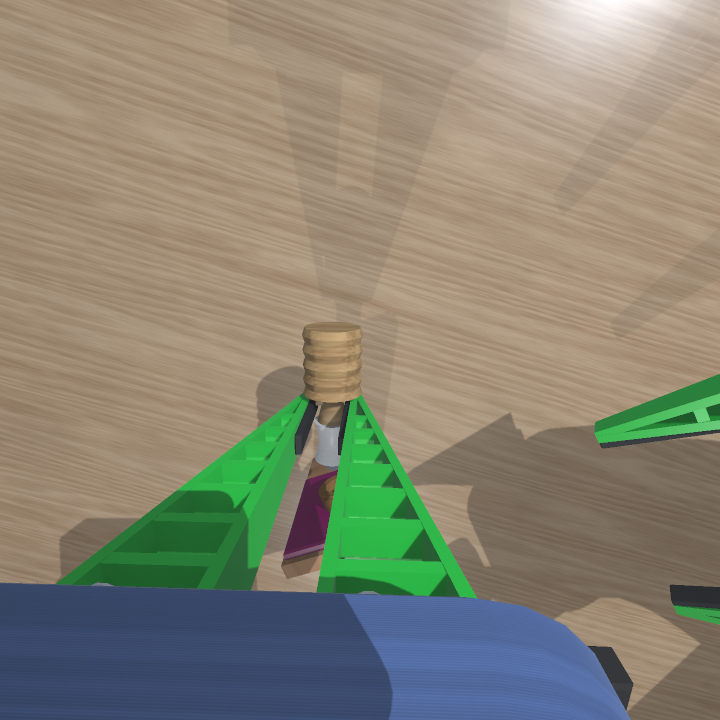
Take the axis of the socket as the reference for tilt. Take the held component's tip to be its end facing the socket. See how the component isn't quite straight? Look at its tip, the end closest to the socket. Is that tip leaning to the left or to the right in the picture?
Left

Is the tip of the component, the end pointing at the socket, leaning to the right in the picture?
No

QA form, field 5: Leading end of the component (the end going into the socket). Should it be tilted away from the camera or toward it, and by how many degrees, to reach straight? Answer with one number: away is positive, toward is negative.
-7°

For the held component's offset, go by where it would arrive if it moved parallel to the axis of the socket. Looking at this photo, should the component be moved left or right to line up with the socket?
It should be moved left.

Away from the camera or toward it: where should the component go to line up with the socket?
Toward it
